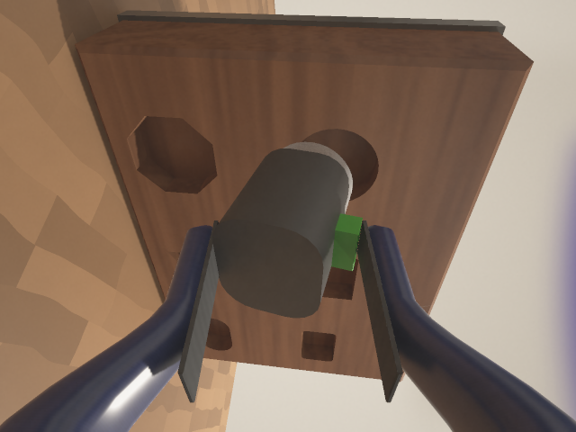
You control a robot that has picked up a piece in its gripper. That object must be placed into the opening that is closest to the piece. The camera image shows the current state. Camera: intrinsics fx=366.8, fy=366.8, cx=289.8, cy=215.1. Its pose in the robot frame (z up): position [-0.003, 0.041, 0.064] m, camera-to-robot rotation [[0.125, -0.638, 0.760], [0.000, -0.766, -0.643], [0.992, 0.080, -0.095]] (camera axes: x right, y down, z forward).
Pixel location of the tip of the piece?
(311, 178)
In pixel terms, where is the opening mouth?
(334, 168)
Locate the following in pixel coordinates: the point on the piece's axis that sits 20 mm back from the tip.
(286, 230)
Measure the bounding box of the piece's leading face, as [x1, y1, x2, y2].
[273, 142, 351, 210]
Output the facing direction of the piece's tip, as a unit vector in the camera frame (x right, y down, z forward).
[0.29, -0.61, 0.74]
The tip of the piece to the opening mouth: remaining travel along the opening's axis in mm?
10.3 mm
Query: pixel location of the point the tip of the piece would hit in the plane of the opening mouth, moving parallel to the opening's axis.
(314, 156)
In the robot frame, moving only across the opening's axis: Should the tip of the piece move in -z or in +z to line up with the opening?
+z
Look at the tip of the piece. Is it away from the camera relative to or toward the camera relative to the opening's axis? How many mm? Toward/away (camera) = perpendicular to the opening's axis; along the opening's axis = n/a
3.2 mm toward
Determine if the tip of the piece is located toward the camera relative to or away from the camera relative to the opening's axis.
Toward
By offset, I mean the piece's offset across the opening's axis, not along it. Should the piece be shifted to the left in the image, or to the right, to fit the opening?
It should be shifted to the right.
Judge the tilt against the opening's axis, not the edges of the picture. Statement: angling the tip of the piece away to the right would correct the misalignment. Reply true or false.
false
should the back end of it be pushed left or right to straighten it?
right
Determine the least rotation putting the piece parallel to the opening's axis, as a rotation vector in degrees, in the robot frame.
[0, 10, 0]
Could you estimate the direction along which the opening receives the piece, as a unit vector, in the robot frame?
[1.00, 0.00, 0.00]
